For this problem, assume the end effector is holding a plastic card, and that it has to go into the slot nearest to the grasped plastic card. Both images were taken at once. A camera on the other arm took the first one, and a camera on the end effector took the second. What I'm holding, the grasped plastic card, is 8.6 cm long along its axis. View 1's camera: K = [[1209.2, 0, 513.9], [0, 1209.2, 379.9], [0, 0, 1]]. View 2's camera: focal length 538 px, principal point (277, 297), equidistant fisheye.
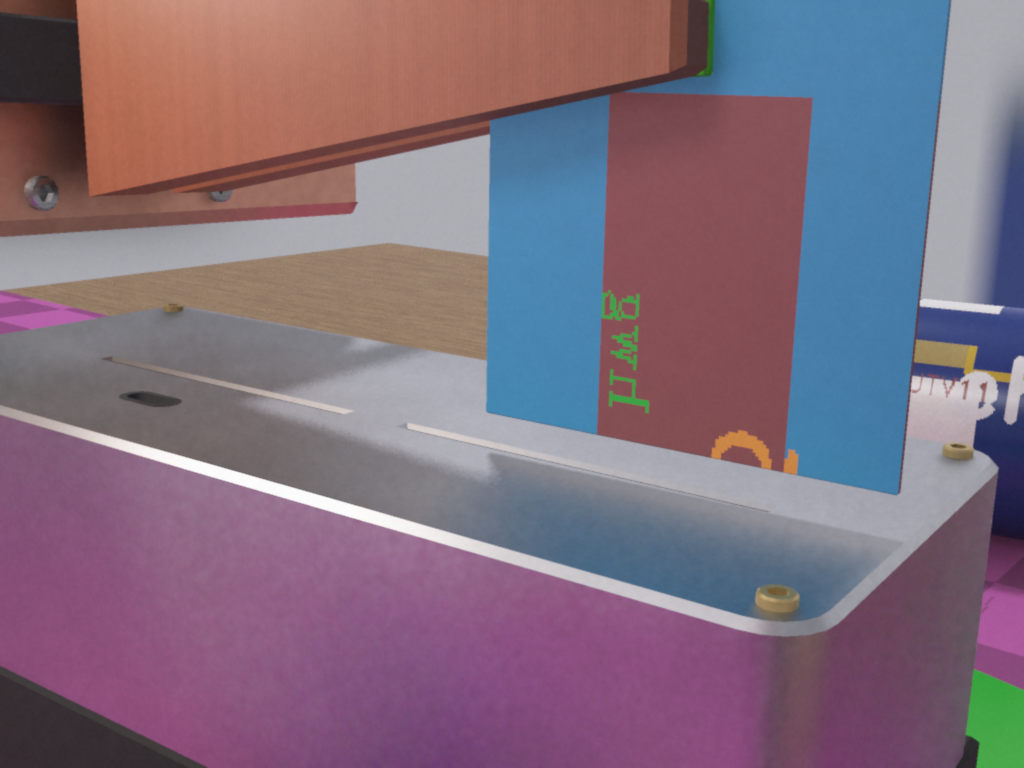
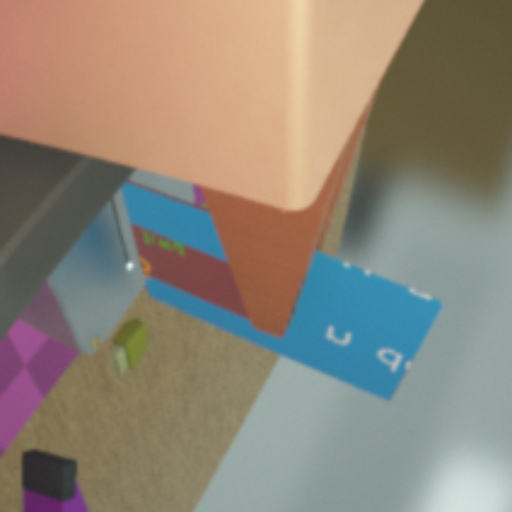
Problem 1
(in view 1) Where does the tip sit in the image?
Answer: (673, 449)

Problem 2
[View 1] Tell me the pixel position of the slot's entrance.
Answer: (568, 462)

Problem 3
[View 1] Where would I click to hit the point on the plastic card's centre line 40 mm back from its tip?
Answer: (691, 108)

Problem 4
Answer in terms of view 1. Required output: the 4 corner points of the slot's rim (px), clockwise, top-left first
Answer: (407, 427), (413, 425), (762, 504), (757, 507)

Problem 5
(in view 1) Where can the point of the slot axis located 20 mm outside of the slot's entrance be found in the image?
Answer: (573, 308)

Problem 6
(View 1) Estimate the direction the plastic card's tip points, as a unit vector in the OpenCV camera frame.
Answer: [-0.02, 0.97, 0.25]

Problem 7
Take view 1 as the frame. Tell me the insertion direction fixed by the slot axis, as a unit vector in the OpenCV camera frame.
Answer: [-0.02, 0.97, 0.24]

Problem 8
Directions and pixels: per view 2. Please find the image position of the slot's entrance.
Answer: (115, 204)

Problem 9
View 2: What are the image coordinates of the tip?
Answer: (135, 244)

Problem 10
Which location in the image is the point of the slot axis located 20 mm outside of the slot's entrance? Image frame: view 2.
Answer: (174, 227)

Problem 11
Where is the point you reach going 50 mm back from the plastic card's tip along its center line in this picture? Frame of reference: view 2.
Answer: (289, 308)

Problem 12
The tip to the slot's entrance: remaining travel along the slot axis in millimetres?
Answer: 4.6 mm

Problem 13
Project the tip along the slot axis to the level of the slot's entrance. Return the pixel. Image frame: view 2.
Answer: (123, 239)

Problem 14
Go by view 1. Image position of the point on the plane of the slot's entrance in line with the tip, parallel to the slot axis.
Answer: (671, 485)

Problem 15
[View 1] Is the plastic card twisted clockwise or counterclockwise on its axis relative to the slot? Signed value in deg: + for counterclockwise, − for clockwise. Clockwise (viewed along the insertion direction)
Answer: +1.7

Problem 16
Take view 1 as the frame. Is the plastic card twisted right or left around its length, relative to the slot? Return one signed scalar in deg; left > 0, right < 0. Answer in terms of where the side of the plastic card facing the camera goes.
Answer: -1.7

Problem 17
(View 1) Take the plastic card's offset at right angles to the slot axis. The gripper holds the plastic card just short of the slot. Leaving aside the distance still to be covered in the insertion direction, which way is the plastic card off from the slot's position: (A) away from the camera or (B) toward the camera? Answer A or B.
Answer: B

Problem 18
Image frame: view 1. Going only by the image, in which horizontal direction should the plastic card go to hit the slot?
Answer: Leftward

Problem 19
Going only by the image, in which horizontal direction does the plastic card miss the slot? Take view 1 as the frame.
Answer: Rightward

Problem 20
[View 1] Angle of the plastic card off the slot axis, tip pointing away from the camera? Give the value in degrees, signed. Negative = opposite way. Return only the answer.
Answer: +0.6
